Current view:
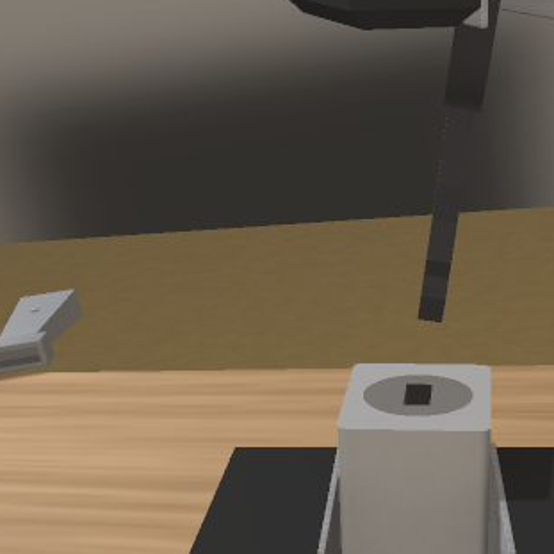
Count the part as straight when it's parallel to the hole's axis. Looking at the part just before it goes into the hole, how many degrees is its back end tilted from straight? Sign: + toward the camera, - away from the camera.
-2°

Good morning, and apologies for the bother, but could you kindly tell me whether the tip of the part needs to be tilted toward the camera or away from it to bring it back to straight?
Away

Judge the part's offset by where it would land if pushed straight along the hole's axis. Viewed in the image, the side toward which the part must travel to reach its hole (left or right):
Left

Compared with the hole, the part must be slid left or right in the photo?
Left

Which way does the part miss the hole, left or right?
right

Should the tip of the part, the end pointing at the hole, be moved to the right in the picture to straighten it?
Yes
